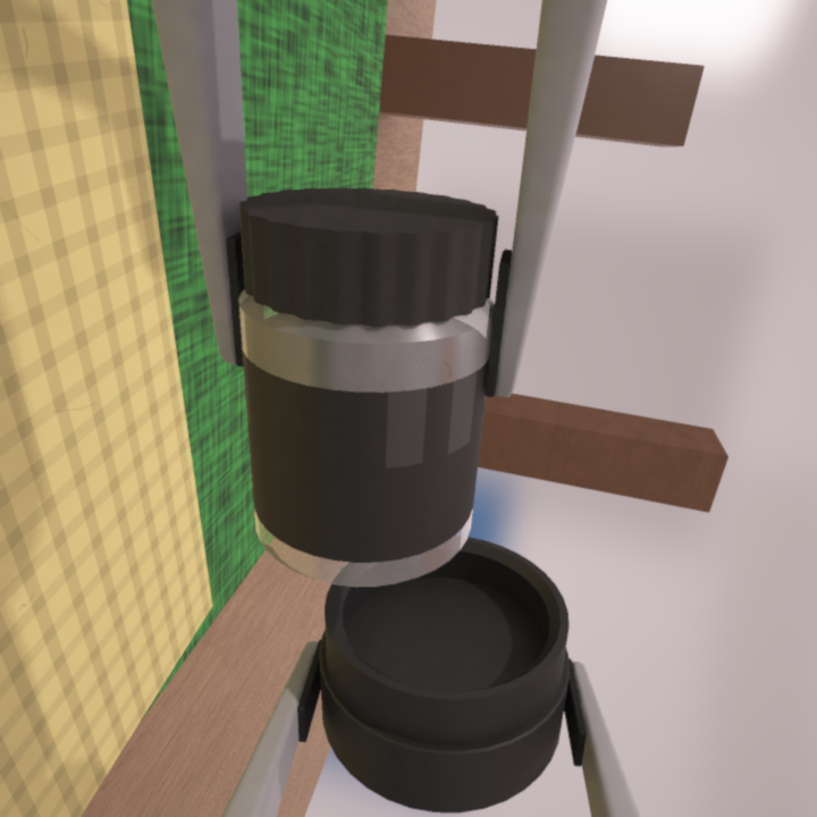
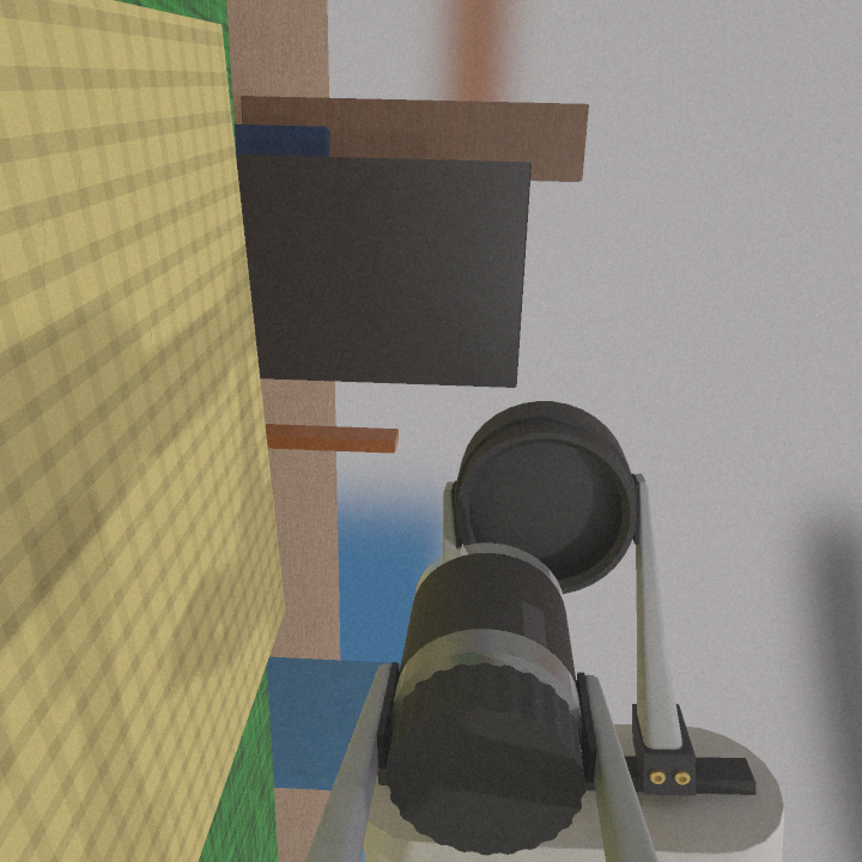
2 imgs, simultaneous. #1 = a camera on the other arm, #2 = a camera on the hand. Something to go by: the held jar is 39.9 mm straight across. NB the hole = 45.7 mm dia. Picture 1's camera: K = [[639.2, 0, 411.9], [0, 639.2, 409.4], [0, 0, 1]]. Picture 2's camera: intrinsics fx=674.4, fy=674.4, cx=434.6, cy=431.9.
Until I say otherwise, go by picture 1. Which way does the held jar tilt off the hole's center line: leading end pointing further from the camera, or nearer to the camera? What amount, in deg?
further, 4°
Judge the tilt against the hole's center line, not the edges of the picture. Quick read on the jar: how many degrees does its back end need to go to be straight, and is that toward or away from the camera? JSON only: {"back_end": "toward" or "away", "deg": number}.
{"back_end": "away", "deg": 4}
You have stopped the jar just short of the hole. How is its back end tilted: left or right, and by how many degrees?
Right, 2°
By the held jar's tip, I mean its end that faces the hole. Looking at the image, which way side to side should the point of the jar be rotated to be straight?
Right
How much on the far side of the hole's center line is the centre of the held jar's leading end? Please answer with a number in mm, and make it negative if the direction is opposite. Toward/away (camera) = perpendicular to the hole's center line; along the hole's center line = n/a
-10.6
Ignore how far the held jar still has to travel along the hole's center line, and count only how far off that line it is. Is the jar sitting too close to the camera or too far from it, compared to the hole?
Too close
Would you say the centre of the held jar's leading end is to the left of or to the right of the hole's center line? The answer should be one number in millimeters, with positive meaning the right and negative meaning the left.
-17.0
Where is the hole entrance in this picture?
[445, 602]
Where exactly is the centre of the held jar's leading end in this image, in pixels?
[364, 520]
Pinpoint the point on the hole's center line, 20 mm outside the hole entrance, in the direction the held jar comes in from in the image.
[449, 525]
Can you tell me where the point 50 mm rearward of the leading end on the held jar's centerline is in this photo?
[369, 255]
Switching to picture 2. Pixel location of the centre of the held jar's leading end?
[488, 603]
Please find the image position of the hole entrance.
[544, 517]
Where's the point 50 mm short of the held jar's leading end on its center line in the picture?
[485, 754]
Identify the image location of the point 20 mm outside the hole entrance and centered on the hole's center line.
[546, 549]
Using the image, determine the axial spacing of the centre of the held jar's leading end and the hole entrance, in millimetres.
27.5 mm
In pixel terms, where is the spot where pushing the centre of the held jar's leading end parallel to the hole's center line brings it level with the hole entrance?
[493, 554]
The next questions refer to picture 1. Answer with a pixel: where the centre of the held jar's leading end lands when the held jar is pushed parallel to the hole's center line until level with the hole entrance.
[365, 634]
